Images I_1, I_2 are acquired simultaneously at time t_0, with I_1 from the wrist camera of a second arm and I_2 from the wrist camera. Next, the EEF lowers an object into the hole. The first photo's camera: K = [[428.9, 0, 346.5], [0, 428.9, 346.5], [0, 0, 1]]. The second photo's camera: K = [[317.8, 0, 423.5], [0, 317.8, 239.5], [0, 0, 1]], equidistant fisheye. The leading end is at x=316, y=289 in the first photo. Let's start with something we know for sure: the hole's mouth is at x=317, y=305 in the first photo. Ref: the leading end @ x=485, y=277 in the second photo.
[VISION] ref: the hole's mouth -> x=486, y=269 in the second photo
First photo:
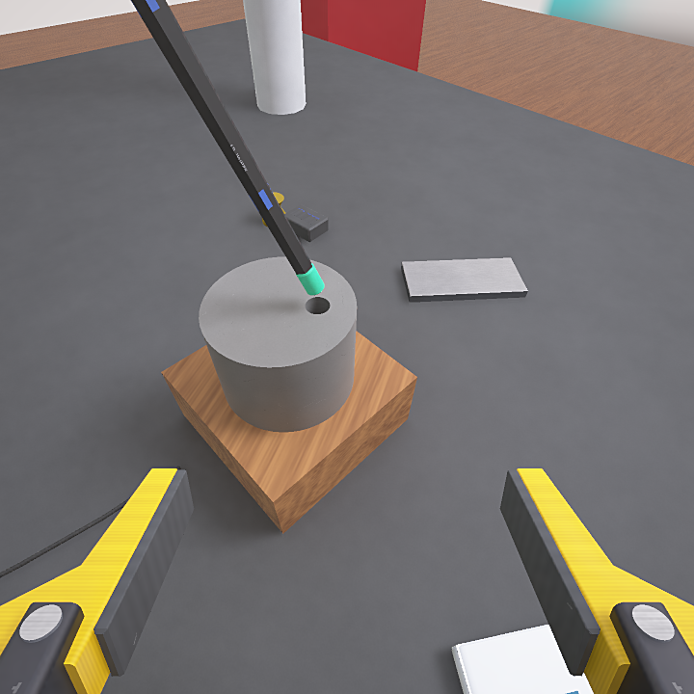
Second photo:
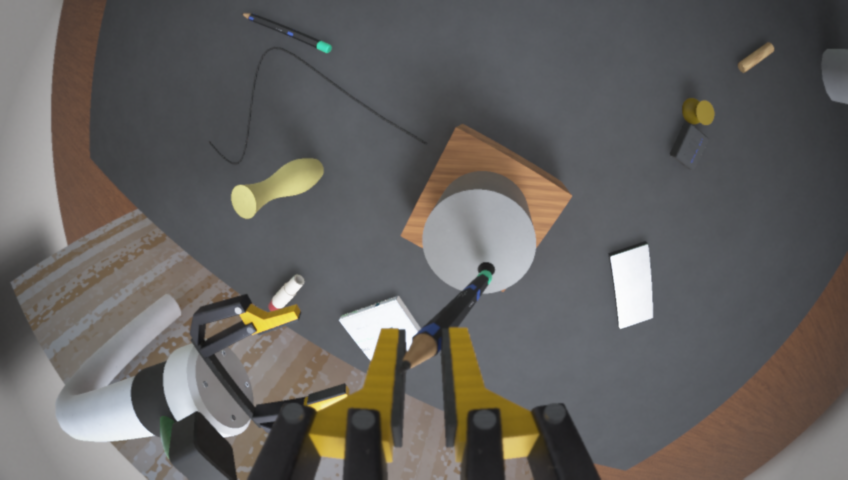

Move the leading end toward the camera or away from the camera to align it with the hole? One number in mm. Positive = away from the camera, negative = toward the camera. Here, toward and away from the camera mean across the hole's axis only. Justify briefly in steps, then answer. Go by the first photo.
The first photo: leading end at x=316, y=289, hole at x=317, y=305
The second photo: leading end at x=485, y=277, hole at x=486, y=269
Let g be the gap along the axis, d the offset away from the first photo's camera, and s the offset to the right in the first photo
s ≈ -0.1 mm
In the first photo it looks 7.0 mm out along the axis: 0.72 g + 0.7 d = 7.0
In the second photo it looks 0.0 mm across the axis (right is positive): 0.91 d + 0.42 s = 0.0
Solving: g = 9.7 mm, d = 0.0 mm
Answer: 0.0

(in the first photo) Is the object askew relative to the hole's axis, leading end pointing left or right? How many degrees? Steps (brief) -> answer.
Leading end at x=316, y=289
50 mm back along its center line: x=261, y=194
If it were straight, that would be at x=310, y=185
The difference has a component of 50.7 px left
At about 2.77 px/mm, that's 50.7 / 2.77 = 18.3 mm
Its rear end leans asin(18.3 / 50) = 21° that way, so its leading end points right
Answer: Right, 21 deg
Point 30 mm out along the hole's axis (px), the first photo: x=314, y=253
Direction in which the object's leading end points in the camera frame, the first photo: [0.35, 0.60, 0.71]
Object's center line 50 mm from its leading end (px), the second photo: x=470, y=294
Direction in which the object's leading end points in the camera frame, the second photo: [0.33, -0.06, 0.94]
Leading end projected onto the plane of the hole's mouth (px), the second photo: x=486, y=269
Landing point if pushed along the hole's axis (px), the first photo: x=317, y=305

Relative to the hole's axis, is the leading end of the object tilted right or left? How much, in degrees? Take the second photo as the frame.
Right, 7 deg

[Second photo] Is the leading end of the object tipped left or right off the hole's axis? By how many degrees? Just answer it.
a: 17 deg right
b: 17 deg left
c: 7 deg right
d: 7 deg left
c
